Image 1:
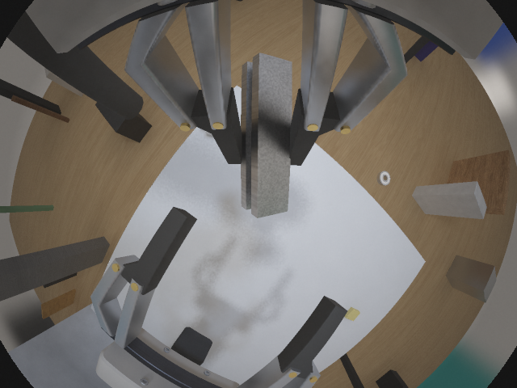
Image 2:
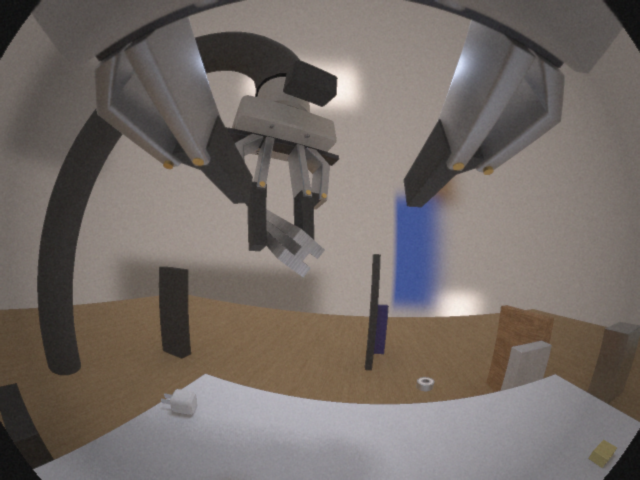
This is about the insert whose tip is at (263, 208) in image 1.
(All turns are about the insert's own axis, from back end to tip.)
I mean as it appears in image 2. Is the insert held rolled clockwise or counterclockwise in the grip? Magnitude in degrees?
31.3 deg clockwise
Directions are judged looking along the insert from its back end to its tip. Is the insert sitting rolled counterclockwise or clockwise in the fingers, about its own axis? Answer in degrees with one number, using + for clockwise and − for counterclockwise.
-31.3
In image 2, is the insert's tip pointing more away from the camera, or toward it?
Toward
